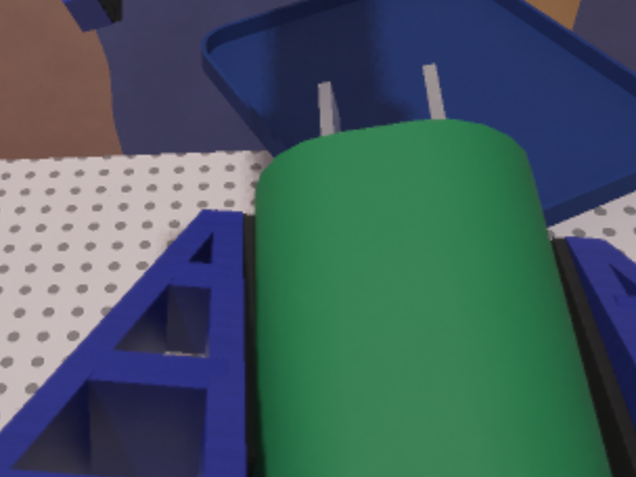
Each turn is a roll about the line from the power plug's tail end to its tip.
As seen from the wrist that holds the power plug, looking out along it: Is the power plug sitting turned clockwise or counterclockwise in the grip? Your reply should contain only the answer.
Counterclockwise
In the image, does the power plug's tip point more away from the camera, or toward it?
Away
